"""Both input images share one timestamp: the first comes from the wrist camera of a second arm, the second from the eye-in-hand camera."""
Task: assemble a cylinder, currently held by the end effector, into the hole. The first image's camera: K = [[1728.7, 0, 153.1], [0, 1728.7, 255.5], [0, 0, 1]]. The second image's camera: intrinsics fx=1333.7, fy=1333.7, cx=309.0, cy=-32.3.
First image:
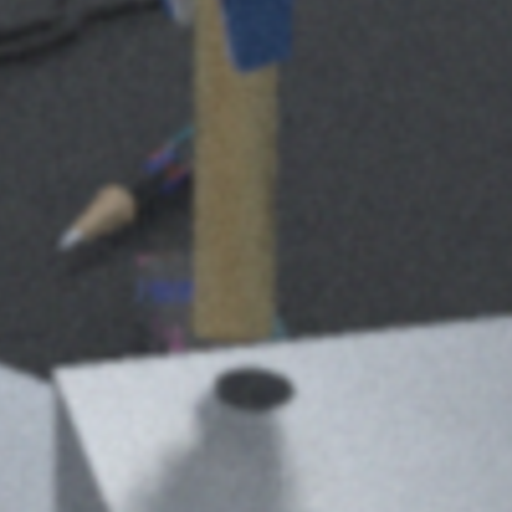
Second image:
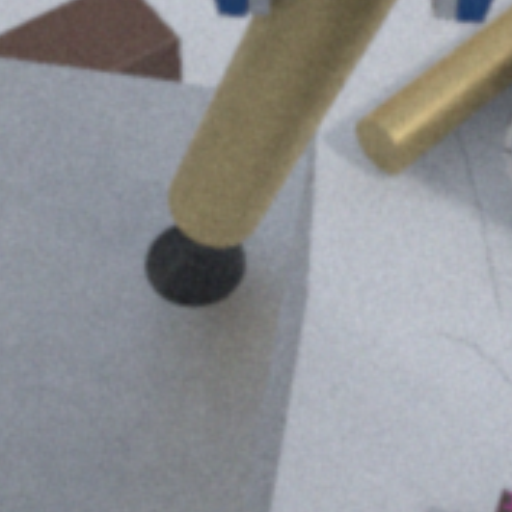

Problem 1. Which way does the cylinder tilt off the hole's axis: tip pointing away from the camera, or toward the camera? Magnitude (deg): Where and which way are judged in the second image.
Away, 7°
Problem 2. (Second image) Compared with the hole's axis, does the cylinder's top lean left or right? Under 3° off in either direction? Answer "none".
Right
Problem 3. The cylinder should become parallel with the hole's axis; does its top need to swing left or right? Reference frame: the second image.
Left
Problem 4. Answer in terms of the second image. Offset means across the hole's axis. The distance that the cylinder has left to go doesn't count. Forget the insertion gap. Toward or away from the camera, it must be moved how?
Toward the camera
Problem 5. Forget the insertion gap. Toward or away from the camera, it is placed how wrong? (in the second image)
Too far away from the camera
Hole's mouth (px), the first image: [253, 388]
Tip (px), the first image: [233, 331]
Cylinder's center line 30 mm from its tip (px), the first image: [234, 124]
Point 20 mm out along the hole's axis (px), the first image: [261, 268]
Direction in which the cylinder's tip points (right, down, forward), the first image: [0.00, 0.98, 0.19]
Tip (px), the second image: [215, 202]
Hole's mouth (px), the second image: [195, 262]
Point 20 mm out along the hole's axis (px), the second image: [190, 164]
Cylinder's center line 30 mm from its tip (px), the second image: [290, 64]
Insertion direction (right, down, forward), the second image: [-0.03, 0.70, 0.71]
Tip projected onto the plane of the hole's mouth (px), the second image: [216, 244]
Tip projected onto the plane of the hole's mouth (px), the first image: [230, 384]
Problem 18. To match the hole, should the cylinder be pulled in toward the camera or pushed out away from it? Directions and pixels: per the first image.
Pulled in
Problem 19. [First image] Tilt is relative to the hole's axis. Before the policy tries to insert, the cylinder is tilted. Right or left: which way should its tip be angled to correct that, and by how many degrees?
Left, 3 degrees
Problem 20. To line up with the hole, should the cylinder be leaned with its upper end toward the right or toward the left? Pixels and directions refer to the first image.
Its upper end should be leaned toward the right.
